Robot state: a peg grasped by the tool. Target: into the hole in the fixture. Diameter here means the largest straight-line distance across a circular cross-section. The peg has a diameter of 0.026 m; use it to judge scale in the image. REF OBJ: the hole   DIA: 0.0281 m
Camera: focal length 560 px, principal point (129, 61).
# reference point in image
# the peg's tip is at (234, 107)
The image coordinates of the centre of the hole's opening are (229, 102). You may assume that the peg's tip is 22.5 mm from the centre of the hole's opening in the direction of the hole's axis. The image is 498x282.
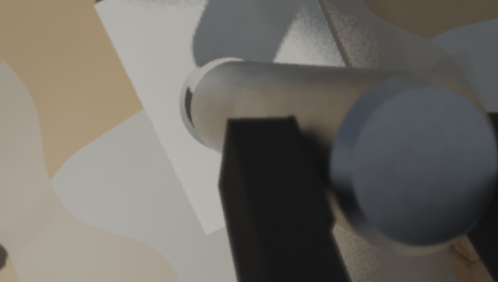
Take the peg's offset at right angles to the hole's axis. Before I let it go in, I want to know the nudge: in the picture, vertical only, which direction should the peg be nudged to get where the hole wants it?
Down

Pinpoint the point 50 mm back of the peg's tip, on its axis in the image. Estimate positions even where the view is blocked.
(324, 135)

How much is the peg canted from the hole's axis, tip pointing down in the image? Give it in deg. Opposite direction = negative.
6

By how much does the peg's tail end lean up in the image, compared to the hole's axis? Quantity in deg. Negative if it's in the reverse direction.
6

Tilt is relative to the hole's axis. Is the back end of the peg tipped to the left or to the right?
right

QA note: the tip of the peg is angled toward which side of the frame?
Left

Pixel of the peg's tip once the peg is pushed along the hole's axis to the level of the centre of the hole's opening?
(219, 92)

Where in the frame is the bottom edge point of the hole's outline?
(228, 145)

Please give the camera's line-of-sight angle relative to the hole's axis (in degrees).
16°

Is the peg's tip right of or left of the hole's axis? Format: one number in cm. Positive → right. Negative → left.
-0.34

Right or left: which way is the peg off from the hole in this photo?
It's off to the left.

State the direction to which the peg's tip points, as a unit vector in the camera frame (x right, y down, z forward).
[-0.15, -0.02, 0.99]
